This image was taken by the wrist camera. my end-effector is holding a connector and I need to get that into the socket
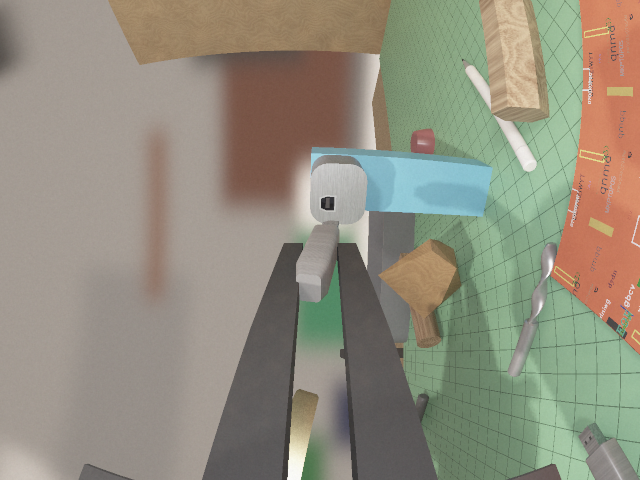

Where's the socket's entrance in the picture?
[327, 203]

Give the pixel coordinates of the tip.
[330, 228]

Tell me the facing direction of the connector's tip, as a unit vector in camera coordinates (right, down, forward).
[0.18, -0.44, 0.88]

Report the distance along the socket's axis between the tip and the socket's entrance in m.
0.0440 m

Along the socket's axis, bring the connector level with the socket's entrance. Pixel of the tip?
[328, 197]

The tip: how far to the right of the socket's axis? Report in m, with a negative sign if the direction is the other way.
0.0006

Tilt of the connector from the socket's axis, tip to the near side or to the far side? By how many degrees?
far side, 1°

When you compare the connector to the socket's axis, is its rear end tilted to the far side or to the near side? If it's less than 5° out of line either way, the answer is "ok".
ok

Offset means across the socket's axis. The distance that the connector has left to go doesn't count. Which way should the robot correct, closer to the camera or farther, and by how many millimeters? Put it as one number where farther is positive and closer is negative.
+3.9 mm
